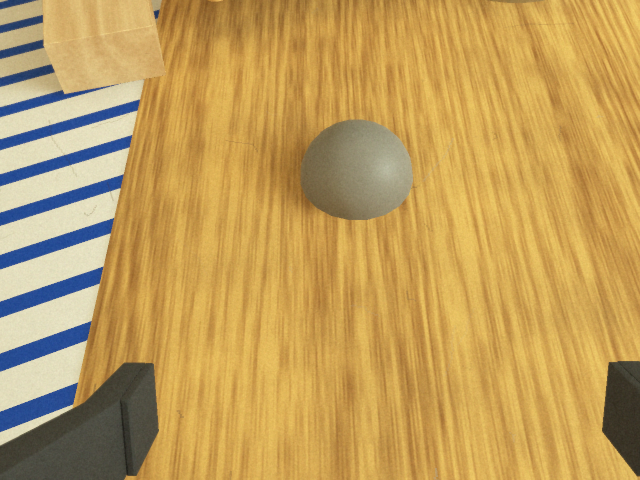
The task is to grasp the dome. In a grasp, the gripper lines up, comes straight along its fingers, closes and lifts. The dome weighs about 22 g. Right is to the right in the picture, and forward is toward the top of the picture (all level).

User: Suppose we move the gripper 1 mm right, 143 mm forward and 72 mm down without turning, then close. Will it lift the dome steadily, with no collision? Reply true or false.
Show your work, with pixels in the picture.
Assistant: Open fingertips: (241, 161) and (469, 159)
Their height above the table: 10 mm
Way in: clear.
The fingers overlap it by 19 mm from their tips.
Width at the pads: 48 mm
Once gripped, the pads press on it about 20° from head-on.
Weight: about 22 g
Center of mass: (356, 161)
The pads can hold that.
Answer: true

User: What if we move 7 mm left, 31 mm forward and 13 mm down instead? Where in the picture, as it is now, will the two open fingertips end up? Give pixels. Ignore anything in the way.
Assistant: (159, 310) and (532, 308)

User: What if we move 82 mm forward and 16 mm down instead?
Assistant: (205, 178) and (521, 175)

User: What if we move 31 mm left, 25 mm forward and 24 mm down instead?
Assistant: (79, 349) and (439, 347)
